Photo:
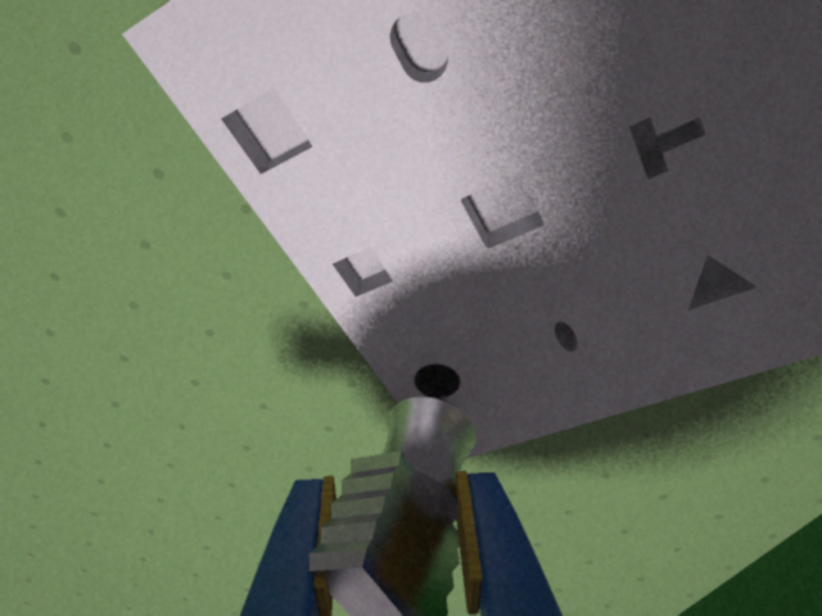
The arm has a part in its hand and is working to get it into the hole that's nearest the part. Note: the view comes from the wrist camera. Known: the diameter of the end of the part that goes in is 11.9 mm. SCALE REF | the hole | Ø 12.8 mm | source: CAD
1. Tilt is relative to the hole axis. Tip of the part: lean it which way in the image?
Left

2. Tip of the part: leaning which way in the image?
Right

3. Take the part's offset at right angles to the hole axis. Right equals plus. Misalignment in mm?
0.9 mm

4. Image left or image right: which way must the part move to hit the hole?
Image left

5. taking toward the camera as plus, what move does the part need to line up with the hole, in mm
+4.7 mm

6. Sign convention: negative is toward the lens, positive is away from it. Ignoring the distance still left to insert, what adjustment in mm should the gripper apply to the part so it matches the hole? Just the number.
-4.7

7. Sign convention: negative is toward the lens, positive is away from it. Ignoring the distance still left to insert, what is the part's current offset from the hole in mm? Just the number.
4.7
